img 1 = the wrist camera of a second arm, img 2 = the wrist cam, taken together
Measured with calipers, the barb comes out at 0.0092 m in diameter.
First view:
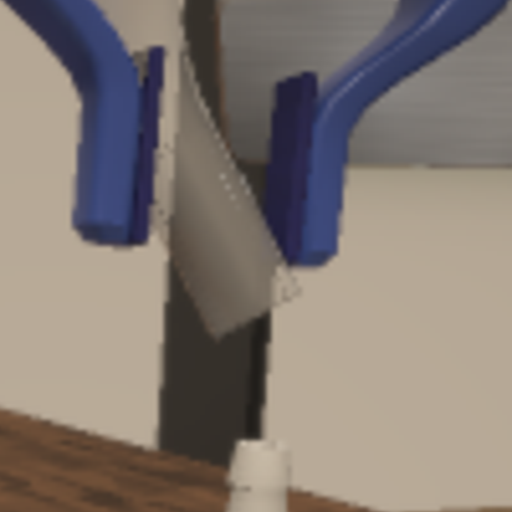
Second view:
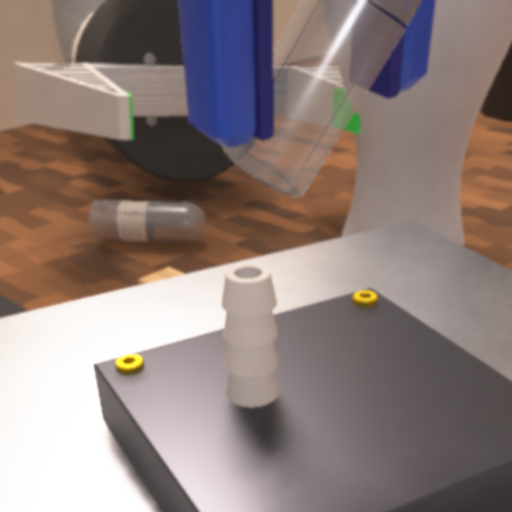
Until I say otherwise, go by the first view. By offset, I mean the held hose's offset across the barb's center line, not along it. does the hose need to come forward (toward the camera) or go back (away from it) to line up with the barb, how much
forward, 3.5 mm
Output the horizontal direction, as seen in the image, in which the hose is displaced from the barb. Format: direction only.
left
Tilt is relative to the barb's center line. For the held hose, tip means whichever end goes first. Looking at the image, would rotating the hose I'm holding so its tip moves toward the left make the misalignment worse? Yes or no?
No
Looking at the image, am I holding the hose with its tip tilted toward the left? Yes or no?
No
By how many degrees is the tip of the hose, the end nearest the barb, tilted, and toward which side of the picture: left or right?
32° to the right
